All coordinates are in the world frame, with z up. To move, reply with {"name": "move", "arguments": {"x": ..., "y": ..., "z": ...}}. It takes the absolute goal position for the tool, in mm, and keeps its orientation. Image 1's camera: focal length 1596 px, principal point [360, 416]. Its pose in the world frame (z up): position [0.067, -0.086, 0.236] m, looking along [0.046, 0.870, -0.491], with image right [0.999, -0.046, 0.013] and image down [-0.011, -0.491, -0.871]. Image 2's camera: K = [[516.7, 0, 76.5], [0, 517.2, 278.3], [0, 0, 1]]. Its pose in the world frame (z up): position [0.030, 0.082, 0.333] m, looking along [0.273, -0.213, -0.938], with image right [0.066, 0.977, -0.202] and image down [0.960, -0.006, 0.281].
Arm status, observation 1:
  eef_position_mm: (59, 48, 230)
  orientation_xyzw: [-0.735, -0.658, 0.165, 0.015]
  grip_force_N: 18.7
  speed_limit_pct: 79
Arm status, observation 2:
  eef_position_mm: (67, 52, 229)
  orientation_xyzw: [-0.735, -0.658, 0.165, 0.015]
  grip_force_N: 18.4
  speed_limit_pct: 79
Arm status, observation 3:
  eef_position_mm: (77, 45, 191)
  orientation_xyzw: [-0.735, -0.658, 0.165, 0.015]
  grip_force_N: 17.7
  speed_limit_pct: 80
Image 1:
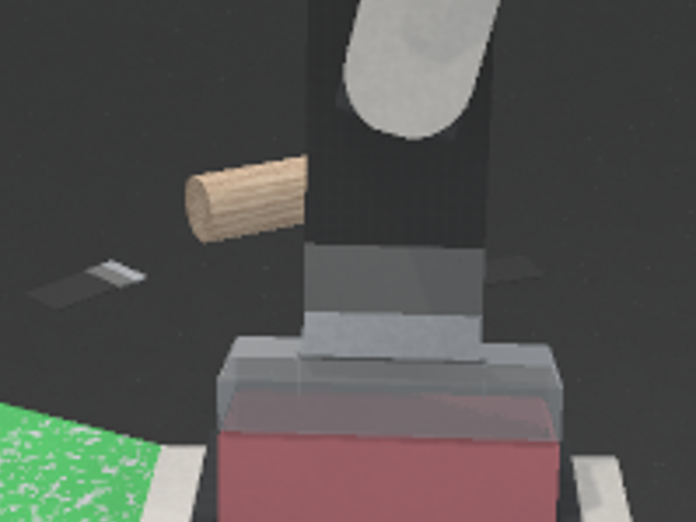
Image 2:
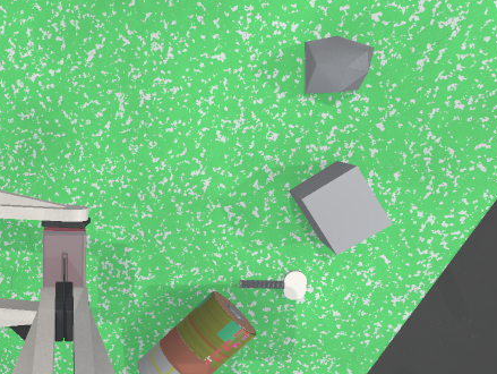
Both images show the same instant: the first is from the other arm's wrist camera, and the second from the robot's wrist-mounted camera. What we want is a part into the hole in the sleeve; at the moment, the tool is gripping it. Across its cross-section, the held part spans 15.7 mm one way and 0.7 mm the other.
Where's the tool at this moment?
(77, 45, 191)
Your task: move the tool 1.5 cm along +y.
{"name": "move", "arguments": {"x": 77, "y": 60, "z": 191}}
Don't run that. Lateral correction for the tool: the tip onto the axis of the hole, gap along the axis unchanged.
{"name": "move", "arguments": {"x": 77, "y": 45, "z": 191}}
